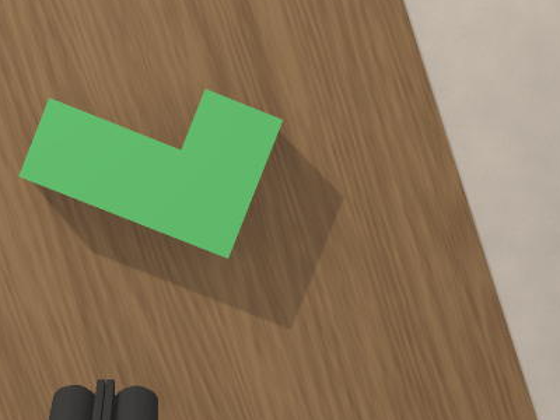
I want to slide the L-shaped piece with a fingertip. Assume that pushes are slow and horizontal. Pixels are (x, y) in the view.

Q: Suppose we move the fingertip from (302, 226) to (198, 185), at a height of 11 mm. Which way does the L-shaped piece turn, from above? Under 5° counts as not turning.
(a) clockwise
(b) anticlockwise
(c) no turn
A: c
